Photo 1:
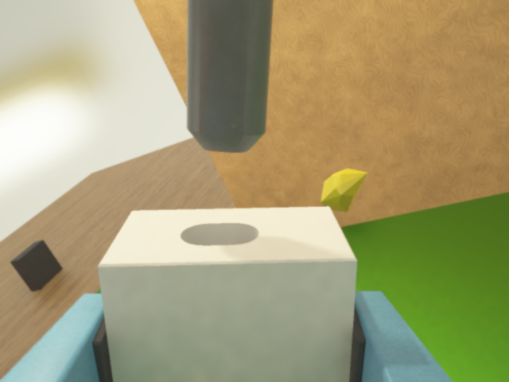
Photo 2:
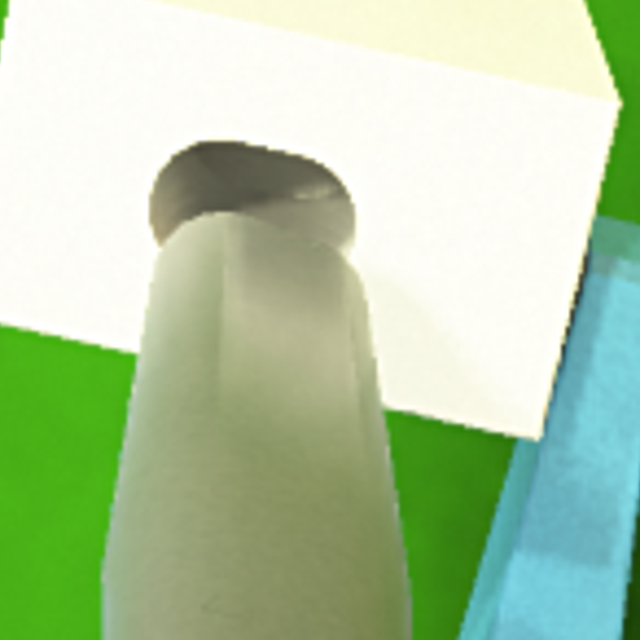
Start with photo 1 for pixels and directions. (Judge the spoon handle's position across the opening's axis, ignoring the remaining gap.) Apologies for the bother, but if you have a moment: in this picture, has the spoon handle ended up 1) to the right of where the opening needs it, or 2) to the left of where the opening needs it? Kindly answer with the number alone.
1
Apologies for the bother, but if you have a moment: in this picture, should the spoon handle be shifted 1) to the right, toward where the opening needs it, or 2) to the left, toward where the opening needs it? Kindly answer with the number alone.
2
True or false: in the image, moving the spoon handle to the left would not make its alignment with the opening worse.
True
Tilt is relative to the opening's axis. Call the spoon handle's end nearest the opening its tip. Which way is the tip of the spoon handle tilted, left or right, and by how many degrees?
Left, 4 degrees
